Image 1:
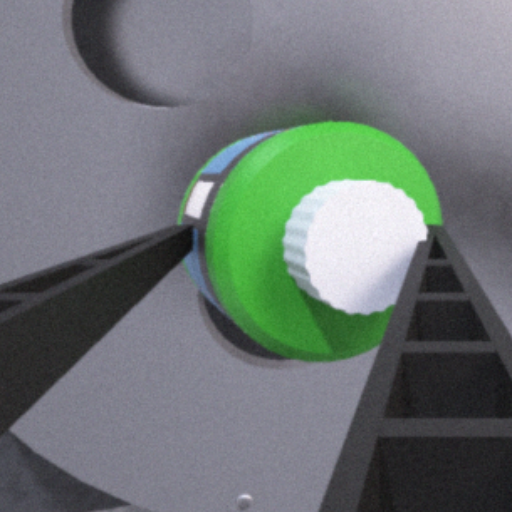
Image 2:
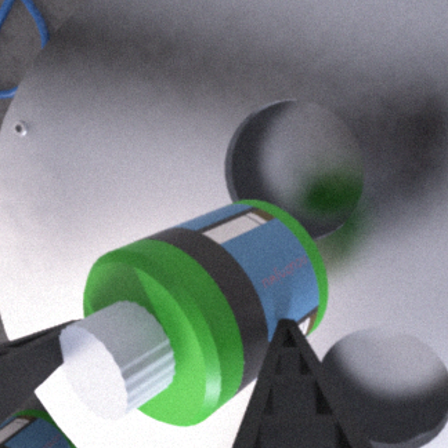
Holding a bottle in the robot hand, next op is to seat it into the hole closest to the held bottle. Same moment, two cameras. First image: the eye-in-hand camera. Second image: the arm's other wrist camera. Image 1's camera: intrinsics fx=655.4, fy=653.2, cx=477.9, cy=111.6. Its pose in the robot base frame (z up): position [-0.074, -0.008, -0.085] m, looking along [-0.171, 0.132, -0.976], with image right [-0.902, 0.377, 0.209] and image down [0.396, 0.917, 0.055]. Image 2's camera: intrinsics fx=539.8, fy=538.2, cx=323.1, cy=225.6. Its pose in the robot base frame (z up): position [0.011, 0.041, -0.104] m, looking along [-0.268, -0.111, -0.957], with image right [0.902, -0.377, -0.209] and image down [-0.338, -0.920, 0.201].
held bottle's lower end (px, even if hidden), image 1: [274, 223]
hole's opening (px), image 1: [286, 287]
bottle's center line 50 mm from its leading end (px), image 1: [354, 243]
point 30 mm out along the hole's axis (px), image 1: [276, 328]
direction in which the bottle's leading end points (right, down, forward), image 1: [-0.53, 0.08, 0.84]
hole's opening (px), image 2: [292, 173]
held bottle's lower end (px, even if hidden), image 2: [267, 270]
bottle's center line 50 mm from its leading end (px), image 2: [119, 357]
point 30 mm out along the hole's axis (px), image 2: [262, 185]
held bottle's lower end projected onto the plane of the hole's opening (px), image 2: [294, 246]
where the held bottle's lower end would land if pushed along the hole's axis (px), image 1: [284, 201]
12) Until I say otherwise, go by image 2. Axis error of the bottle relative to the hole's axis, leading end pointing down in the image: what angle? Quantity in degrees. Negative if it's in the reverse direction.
-7
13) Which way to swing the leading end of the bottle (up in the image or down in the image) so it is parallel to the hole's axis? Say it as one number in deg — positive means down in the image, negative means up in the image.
7
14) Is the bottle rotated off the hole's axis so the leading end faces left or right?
right
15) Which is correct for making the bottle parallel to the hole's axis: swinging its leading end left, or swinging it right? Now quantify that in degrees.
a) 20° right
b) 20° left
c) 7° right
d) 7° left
b
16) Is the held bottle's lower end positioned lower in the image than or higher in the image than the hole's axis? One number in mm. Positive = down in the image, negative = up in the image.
24.3
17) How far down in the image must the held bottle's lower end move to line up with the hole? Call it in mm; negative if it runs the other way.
-24.3
